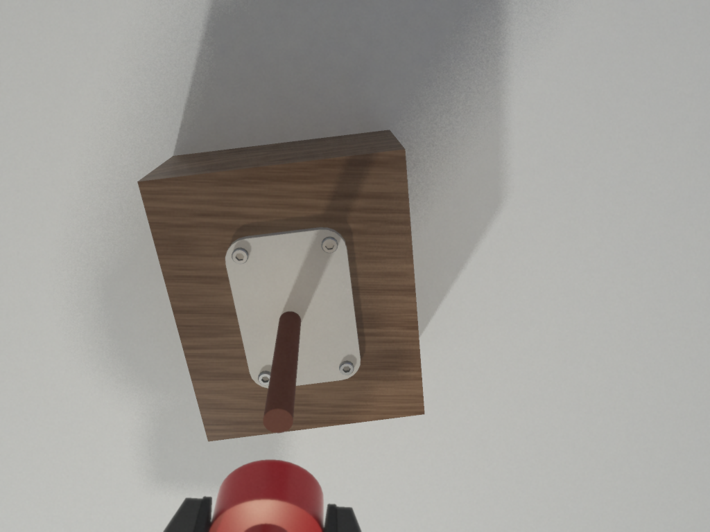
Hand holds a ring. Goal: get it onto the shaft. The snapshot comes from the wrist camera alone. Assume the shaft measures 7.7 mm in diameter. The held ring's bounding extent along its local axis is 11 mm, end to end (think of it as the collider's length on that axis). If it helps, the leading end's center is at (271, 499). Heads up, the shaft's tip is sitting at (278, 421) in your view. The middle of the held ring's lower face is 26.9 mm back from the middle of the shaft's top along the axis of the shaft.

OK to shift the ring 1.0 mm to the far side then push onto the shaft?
Yes. It's already straight, so go ahead.
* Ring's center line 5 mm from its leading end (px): (268, 519)
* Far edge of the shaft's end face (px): (276, 433)
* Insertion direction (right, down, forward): [-0.06, -0.38, 0.92]
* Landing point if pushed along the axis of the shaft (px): (280, 418)
